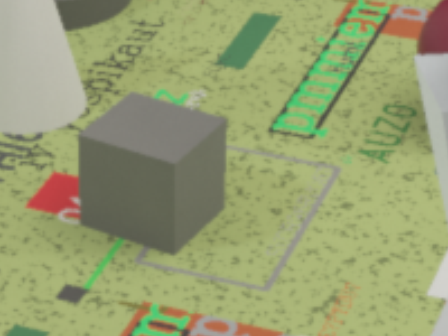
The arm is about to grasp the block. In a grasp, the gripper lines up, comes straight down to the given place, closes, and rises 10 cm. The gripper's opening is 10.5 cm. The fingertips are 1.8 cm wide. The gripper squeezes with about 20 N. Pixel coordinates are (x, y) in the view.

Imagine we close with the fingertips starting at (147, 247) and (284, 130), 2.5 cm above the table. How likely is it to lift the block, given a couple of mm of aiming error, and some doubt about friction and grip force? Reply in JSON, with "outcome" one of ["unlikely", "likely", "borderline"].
{"outcome": "borderline"}
